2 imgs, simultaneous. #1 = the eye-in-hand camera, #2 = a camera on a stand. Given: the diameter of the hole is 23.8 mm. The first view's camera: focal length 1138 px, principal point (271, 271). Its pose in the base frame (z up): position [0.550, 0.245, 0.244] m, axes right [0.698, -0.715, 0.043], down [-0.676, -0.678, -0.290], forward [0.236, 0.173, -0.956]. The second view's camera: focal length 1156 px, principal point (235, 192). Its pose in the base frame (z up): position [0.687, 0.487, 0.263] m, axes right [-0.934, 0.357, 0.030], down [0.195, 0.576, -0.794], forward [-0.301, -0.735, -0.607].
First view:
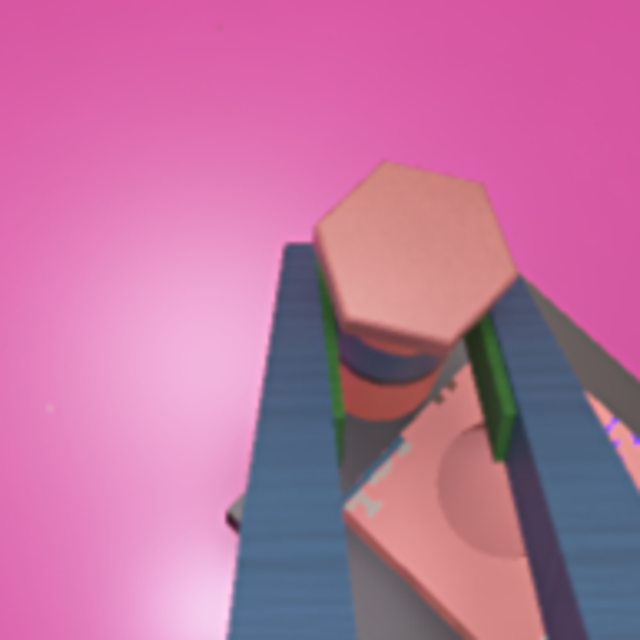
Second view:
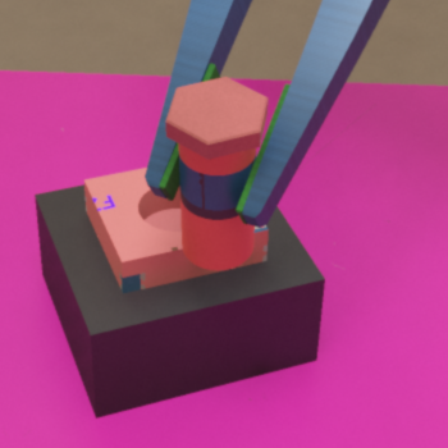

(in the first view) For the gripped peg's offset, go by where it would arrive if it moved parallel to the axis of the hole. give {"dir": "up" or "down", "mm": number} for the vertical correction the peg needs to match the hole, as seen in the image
{"dir": "down", "mm": 19.9}

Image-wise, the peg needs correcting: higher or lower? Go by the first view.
Lower

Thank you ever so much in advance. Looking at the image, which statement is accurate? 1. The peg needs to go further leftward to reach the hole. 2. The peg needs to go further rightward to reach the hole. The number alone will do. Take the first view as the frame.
2

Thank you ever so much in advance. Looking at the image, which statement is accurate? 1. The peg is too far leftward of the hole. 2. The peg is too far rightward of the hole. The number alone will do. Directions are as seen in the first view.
1

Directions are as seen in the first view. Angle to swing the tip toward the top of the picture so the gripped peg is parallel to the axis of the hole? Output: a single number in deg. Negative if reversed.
6

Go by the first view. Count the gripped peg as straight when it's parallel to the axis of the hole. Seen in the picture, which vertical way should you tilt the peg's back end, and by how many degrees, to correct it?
Down, 6°
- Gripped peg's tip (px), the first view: (376, 362)
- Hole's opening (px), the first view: (504, 487)
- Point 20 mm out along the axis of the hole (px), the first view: (535, 473)
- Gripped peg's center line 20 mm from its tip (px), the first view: (390, 322)
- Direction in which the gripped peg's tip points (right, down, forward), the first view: [-0.02, 0.38, 0.92]
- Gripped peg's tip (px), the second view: (218, 244)
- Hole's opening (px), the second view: (177, 206)
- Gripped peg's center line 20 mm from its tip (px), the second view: (217, 191)
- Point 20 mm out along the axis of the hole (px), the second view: (177, 152)
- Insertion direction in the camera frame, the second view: [-0.03, 0.79, 0.61]
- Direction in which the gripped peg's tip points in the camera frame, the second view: [-0.01, 0.73, 0.68]
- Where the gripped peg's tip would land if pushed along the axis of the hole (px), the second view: (217, 267)
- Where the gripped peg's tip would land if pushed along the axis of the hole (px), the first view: (370, 373)

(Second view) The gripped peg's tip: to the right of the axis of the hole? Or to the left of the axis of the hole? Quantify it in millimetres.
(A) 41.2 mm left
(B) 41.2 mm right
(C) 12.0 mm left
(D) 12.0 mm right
D

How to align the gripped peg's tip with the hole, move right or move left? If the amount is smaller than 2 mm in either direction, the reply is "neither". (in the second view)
Left
